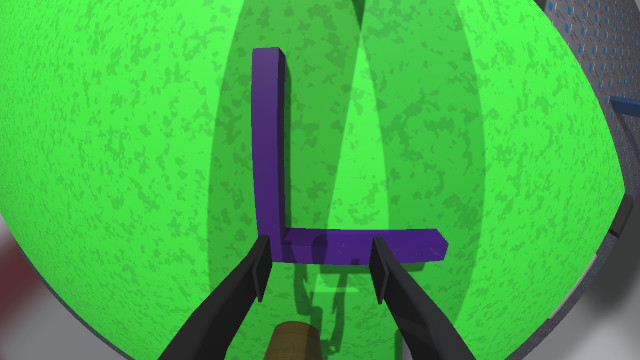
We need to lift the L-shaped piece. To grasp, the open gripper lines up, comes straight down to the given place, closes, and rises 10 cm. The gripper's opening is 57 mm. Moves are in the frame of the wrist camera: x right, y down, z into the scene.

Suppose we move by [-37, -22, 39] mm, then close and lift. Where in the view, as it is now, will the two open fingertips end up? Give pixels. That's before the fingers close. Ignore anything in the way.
[232, 204] and [308, 207]

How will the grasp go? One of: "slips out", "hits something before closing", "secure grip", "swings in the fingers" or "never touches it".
secure grip

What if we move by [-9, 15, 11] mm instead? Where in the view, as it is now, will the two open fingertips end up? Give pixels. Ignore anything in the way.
[261, 267] and [351, 270]

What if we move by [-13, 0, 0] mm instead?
[249, 249] and [348, 252]
